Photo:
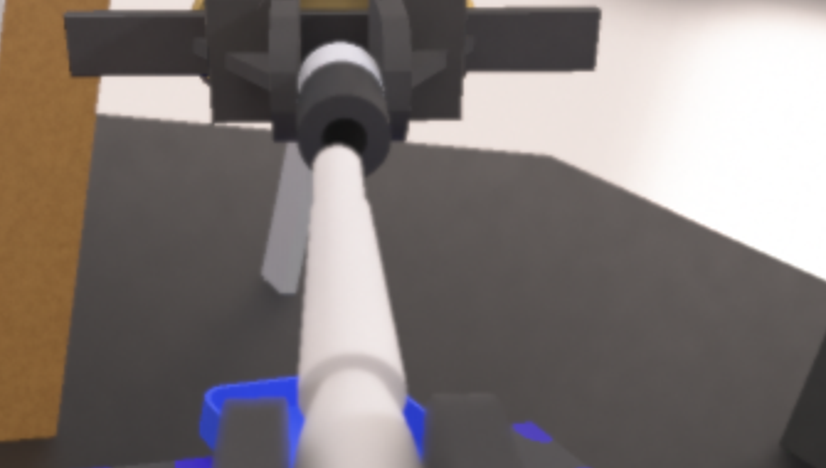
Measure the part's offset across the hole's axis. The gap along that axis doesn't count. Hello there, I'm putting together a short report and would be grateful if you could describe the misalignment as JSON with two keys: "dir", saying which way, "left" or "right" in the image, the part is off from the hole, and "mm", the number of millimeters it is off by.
{"dir": "left", "mm": 1.3}
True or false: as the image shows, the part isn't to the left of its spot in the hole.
False
